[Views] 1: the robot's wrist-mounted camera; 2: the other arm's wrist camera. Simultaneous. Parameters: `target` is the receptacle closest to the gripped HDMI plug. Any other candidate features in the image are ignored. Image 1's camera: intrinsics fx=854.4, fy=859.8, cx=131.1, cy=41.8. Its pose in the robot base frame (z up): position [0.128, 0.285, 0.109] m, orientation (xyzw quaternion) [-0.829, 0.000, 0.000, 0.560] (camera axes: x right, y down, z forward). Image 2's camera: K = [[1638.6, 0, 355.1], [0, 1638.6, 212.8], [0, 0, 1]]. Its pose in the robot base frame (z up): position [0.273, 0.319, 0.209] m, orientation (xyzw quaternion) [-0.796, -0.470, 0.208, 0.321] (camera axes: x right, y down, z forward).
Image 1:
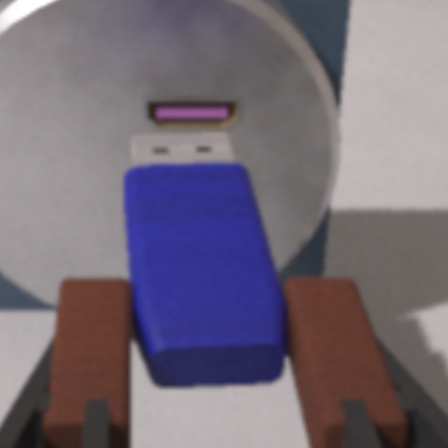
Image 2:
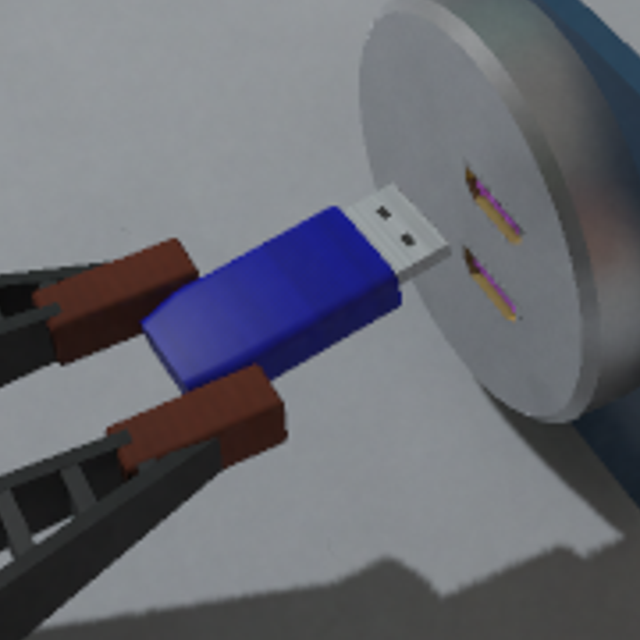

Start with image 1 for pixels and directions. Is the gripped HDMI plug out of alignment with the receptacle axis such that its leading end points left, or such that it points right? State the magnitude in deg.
2.3° left
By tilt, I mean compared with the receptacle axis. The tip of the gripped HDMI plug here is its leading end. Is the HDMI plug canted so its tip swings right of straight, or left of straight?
Left
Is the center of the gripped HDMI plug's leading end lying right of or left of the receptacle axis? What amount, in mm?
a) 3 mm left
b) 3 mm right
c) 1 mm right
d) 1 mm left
a
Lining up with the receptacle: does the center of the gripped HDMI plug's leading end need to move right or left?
right
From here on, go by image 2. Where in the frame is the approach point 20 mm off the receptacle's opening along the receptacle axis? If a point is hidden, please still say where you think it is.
(365, 261)
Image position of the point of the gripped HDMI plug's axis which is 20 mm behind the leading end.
(299, 292)
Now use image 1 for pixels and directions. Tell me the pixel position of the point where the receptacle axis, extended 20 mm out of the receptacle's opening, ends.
(202, 181)
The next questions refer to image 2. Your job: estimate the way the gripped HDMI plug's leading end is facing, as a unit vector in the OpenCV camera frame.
[0.84, -0.47, 0.26]
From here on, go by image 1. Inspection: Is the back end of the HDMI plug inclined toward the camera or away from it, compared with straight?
The back end is inclined 7.3° away from the camera.
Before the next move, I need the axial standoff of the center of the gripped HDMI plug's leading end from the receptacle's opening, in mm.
10
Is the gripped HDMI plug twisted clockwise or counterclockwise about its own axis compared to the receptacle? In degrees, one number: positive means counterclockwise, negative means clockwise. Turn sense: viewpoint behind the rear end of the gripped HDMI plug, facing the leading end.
0.0
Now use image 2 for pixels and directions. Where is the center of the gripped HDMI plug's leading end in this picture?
(423, 222)
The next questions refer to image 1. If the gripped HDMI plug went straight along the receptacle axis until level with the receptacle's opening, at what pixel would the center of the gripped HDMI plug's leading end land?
(175, 116)
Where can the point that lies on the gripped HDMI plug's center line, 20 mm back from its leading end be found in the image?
(195, 237)
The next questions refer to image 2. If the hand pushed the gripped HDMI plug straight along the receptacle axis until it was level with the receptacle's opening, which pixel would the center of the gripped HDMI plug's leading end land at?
(482, 198)
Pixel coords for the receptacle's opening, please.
(492, 209)
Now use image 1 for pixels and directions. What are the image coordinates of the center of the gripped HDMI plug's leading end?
(178, 145)
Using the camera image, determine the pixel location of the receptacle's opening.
(192, 115)
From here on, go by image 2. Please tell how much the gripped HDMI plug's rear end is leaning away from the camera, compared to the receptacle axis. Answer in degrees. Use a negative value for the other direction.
3.2
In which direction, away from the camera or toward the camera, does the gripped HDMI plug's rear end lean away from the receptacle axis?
away
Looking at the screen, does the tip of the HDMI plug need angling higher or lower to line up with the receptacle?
Lower
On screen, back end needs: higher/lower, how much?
Higher, 7.0°
